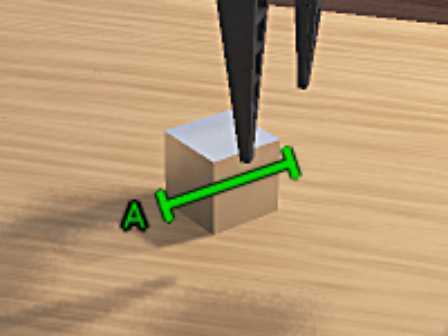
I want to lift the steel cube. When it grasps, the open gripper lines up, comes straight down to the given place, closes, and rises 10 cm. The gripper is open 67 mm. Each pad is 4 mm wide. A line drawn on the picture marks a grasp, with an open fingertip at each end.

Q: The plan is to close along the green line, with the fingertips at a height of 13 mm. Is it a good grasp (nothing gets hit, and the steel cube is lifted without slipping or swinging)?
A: Yes.
